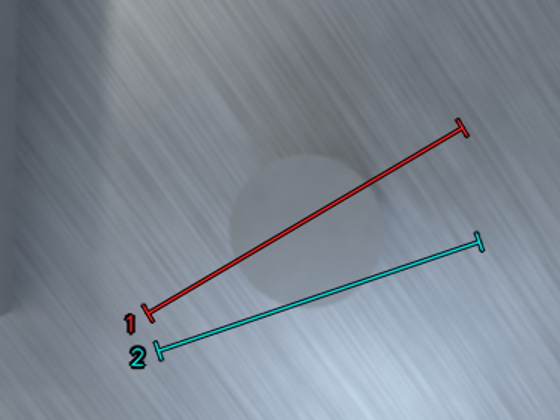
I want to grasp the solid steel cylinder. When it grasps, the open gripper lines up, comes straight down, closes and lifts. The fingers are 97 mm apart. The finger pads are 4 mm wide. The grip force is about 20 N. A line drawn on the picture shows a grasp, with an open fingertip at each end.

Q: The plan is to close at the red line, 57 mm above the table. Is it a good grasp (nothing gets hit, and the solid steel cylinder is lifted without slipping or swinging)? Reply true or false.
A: false
